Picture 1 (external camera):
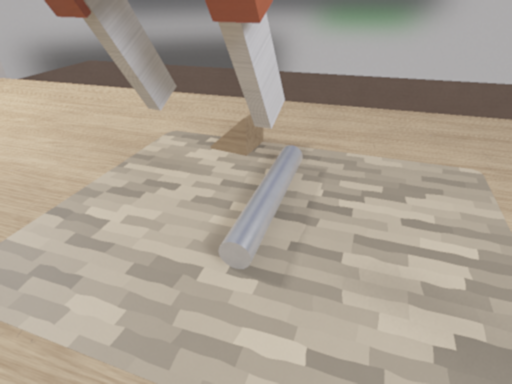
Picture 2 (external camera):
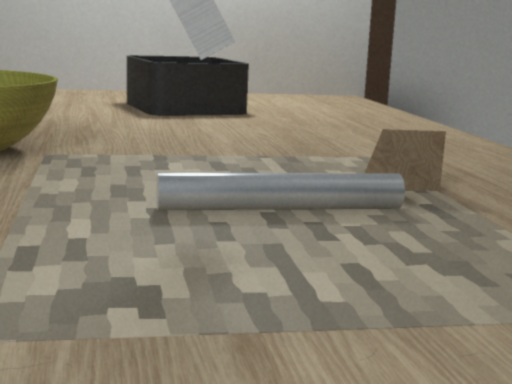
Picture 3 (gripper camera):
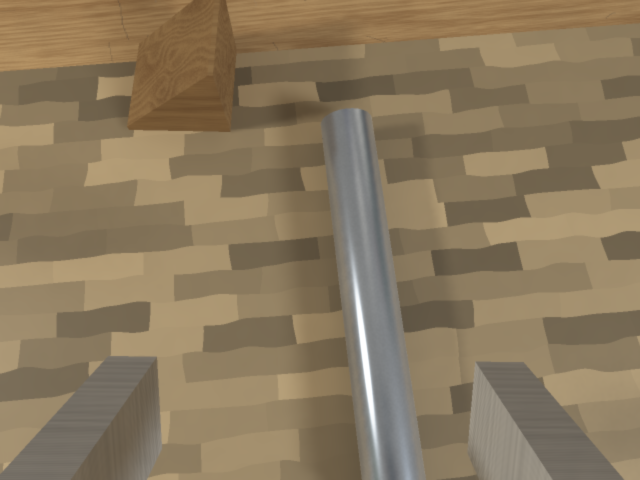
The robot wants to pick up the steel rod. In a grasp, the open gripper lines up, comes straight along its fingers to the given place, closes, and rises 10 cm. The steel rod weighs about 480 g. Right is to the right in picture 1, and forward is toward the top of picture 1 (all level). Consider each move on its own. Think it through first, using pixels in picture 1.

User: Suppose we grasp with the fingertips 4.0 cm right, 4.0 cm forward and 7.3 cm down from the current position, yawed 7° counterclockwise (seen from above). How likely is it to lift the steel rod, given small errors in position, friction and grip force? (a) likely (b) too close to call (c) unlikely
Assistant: Open fingertips: (235, 170) and (312, 182)
Their height above the table: 2.3 cm
Way in: clear.
The fingers overlap it by 0.6 cm from their tips.
They meet a corner or a slope.
That's too steep for friction to hold.
Answer: c

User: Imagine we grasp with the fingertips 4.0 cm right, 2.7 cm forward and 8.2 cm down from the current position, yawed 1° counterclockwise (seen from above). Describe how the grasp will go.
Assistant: Open fingertips: (237, 184) and (312, 201)
Their height above the table: 1.5 cm
Way in: clear.
The fingers overlap it by 1.5 cm from their tips.
Width at the pads: 2.3 cm
Once gripped, the pads press on it about 10° from head-on.
Weight: about 480 g
Center of mass: (269, 194)
The pads can hold that.
Answer: It's held firmly, and lifts cleanly.

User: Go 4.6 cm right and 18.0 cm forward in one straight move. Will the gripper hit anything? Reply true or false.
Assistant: Path of the gripper's tip: (212, 104) to (273, 52)
Height above the table: 9.7 cm to 9.7 cm
Nothing is in the way.
Answer: false

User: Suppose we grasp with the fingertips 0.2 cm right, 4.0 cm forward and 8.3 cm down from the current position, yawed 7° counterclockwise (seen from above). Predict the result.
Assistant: Open fingertips: (193, 179) and (266, 192)
Their height above the table: 1.4 cm
Way in: a finger hits the steel rod at (262, 194).
Answer: A finger hits the steel rod on the way in.

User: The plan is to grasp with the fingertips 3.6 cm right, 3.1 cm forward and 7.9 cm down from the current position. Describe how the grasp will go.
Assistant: Open fingertips: (232, 178) and (307, 196)
Their height above the table: 1.7 cm
Way in: clear.
The fingers overlap it by 1.2 cm from their tips.
Width at the pads: 2.2 cm
Once gripped, the pads press on it about 10° from head-on.
Weight: about 480 g
Center of mass: (269, 194)
The pads can hold that.
Answer: It's held firmly, and lifts cleanly.

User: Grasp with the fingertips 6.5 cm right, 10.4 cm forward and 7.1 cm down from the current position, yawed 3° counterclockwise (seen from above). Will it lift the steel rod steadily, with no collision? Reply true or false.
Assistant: Open fingertips: (263, 137) and (328, 146)
Their height above the table: 2.6 cm
Way in: clear.
The fingers overlap it by 0.2 cm from their tips.
They meet a corner or a slope.
That's too steep for friction to hold.
Answer: false
